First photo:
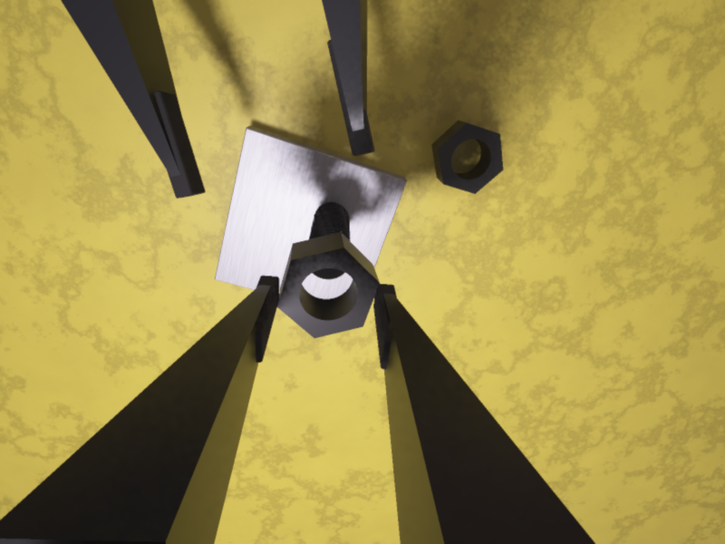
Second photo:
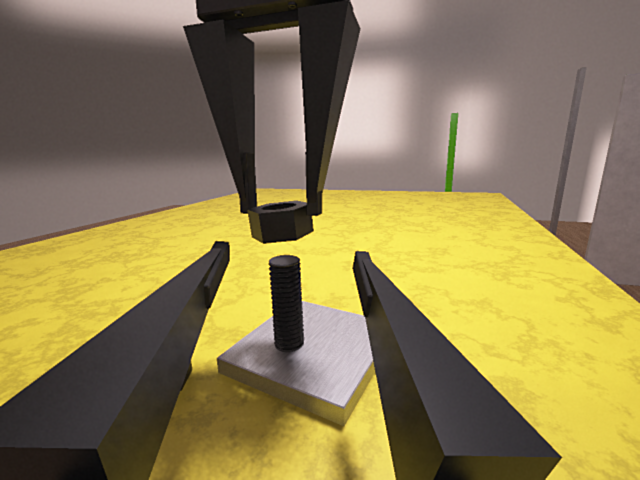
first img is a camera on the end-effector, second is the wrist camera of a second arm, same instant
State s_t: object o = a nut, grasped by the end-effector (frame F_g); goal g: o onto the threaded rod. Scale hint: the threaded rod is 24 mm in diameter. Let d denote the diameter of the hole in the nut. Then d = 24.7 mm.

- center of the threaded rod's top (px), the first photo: (328, 259)
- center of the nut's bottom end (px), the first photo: (326, 275)
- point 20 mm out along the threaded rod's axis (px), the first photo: (326, 276)
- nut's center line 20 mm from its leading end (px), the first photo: (328, 294)
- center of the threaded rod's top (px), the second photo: (284, 259)
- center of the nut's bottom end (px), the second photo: (282, 234)
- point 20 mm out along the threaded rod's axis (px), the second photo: (282, 232)
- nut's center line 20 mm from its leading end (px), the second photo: (279, 206)
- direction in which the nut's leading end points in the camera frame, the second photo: [0.10, 0.96, 0.28]
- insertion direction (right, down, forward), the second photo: [0.03, 0.96, 0.28]
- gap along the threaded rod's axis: 18.5 mm
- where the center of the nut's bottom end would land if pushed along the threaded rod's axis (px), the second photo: (284, 259)
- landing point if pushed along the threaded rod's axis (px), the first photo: (328, 259)

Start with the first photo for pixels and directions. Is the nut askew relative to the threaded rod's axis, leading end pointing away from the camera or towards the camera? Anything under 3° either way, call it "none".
none

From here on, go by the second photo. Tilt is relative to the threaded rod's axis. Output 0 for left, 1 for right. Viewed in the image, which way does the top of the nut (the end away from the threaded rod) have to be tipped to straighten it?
1

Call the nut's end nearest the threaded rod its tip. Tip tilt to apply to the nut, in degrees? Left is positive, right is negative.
+4°
